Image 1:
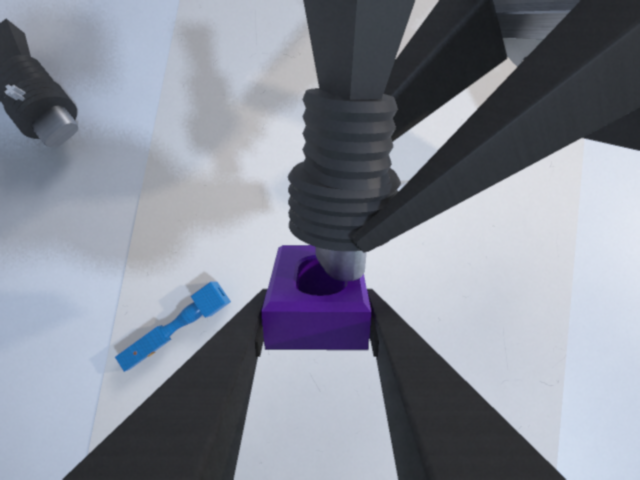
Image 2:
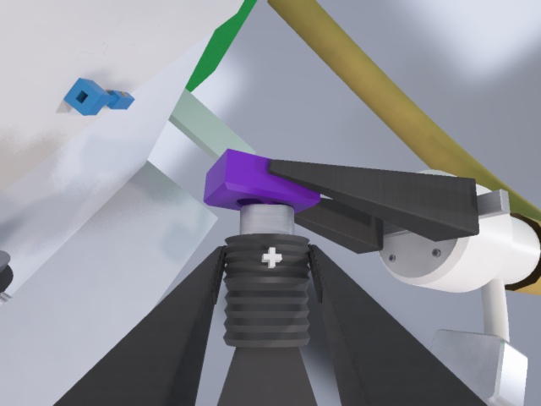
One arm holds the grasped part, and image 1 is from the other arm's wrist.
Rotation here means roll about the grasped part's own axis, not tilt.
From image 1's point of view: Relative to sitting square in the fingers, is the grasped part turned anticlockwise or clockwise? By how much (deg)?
clockwise, 5°

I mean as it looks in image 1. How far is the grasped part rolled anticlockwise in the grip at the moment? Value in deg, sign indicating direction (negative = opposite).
-5

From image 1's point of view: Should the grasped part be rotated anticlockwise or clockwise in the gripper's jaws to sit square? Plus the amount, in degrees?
anticlockwise, 5°

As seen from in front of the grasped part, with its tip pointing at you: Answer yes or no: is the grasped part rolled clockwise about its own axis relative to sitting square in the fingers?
no
